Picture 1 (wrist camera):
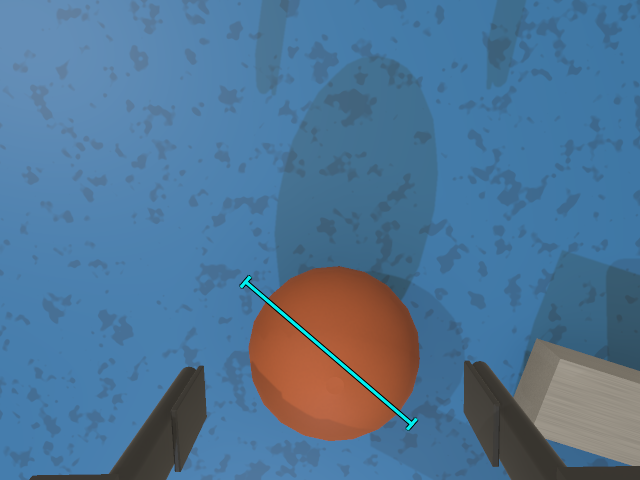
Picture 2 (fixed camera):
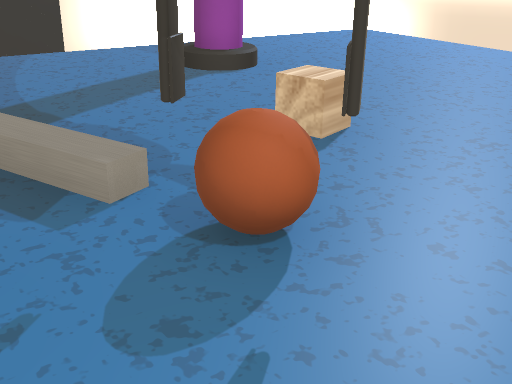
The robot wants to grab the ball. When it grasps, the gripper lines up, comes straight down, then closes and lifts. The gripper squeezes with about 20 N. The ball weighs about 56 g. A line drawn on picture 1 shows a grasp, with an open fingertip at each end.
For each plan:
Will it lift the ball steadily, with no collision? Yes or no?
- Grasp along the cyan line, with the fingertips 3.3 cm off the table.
Yes
